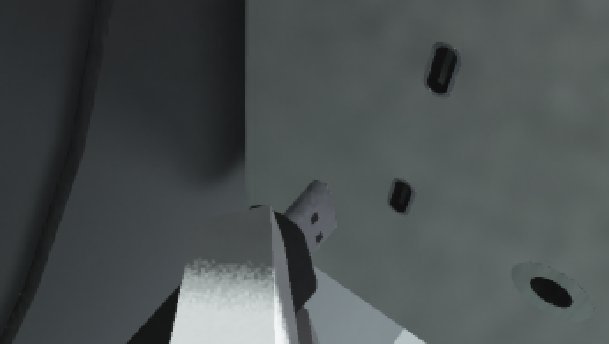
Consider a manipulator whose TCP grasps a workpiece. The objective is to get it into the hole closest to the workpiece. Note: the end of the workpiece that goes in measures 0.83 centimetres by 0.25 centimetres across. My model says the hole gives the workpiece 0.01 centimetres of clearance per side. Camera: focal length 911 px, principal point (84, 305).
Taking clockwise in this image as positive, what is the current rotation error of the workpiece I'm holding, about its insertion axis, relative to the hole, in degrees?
-15°
